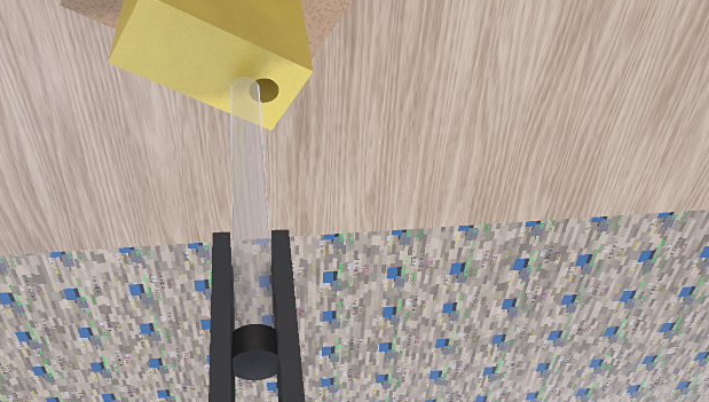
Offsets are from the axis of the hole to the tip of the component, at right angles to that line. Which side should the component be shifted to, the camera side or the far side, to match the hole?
The far side, 4.7 mm.
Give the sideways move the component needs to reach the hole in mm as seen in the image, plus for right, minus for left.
+5.6 mm
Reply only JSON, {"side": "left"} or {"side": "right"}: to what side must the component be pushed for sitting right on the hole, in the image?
{"side": "right"}
